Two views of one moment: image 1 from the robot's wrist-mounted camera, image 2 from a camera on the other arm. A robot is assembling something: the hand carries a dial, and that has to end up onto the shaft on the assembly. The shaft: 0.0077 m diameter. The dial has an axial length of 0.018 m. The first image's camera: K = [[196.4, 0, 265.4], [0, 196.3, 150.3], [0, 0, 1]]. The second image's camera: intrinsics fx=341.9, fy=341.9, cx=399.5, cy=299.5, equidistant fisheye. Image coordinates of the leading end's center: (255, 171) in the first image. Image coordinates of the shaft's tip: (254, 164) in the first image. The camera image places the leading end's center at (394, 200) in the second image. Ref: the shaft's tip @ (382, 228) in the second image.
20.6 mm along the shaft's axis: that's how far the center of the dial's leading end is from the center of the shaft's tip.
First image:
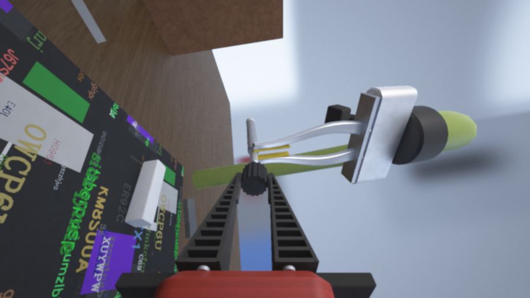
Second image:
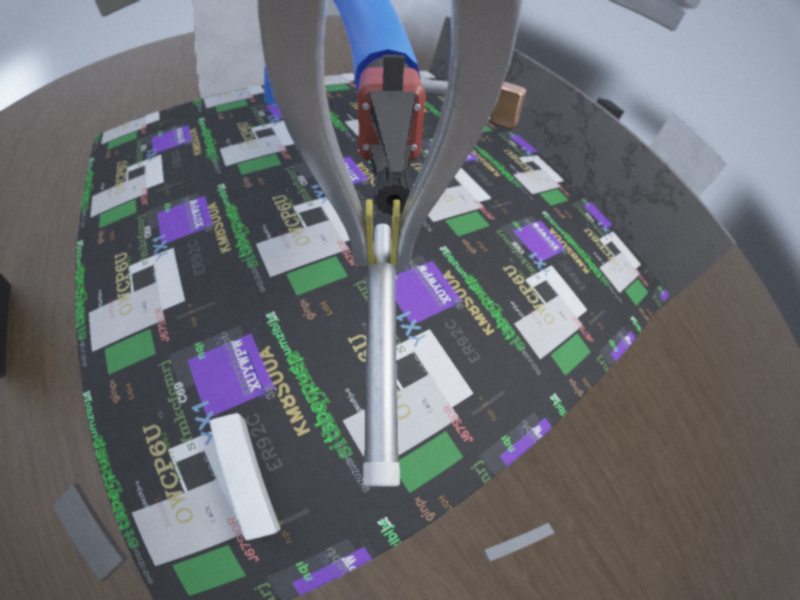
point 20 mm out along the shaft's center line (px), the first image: (255, 176)
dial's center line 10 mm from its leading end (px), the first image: (254, 179)
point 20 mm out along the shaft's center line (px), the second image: (382, 200)
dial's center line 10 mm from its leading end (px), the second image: (393, 189)
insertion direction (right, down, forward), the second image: [0.02, 0.86, -0.51]
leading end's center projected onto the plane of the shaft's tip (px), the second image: (394, 229)
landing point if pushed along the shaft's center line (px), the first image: (253, 158)
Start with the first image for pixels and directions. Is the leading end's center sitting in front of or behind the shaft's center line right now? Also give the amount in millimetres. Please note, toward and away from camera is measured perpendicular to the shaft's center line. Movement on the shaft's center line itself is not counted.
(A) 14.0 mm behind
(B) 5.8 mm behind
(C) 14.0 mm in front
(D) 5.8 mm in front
D
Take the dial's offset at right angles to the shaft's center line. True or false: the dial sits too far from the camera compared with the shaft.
False
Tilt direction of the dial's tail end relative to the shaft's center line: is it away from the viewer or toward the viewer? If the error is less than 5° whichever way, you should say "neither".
neither
